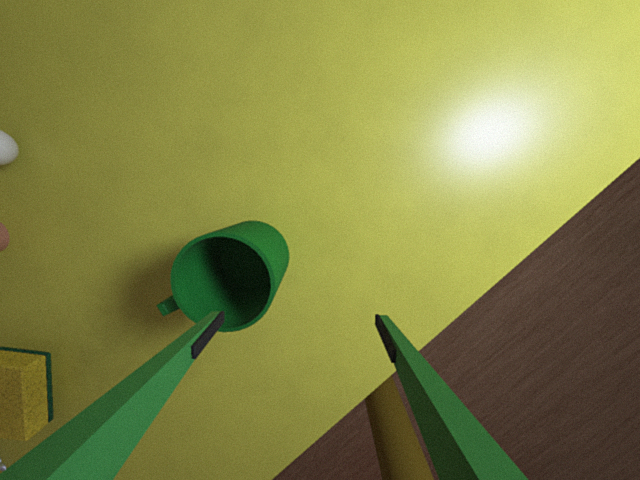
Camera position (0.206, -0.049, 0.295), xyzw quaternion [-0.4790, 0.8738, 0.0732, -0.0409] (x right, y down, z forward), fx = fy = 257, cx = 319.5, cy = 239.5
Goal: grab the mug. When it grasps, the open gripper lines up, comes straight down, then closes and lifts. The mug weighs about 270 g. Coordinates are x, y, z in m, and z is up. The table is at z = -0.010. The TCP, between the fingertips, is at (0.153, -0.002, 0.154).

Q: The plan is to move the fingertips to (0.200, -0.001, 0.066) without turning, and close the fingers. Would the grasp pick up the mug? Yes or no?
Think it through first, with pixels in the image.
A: Open fingertips: (228, 230) and (326, 232)
Their height above the table: 0.076 m
Way in: a finger hits the mug at (216, 237).
Answer: No
